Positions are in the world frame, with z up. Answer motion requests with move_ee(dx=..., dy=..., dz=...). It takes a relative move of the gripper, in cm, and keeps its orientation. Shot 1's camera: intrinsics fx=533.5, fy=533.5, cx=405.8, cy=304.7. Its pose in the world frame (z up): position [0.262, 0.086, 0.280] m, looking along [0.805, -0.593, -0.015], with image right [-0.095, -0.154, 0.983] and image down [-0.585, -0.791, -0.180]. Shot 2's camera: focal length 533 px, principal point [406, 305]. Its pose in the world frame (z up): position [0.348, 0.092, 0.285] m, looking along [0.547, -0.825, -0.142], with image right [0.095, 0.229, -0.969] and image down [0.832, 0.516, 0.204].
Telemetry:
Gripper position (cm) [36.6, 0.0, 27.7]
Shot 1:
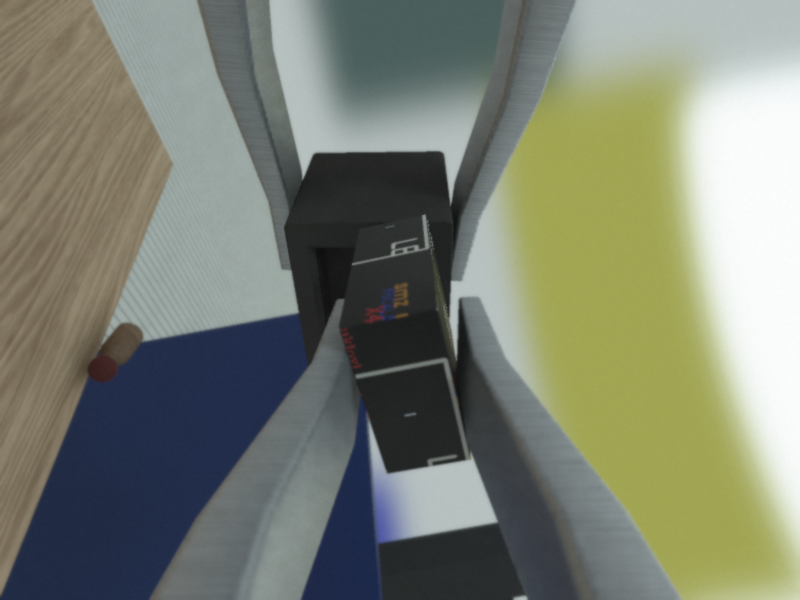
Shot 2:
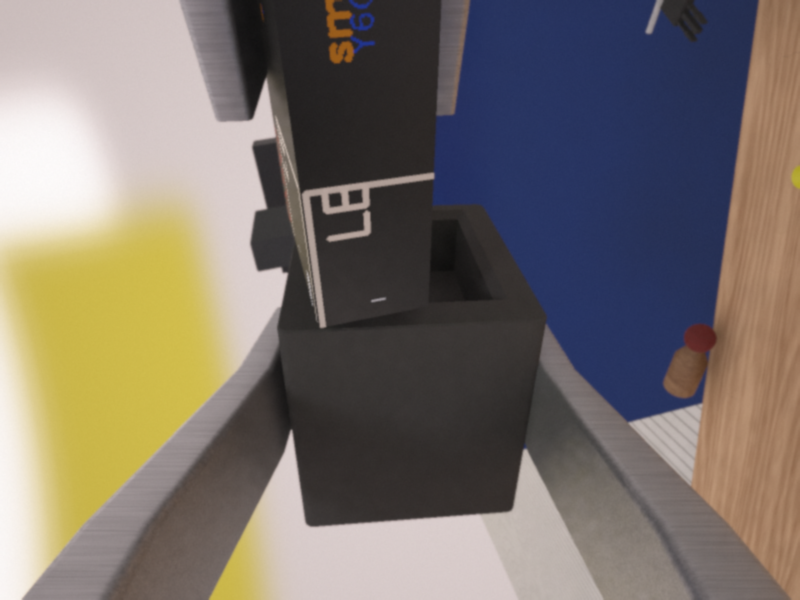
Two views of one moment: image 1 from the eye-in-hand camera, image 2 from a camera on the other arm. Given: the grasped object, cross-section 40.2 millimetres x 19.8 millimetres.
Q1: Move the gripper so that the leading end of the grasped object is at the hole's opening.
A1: move_ee(dx=0.8, dy=-1.2, dz=-1.8)
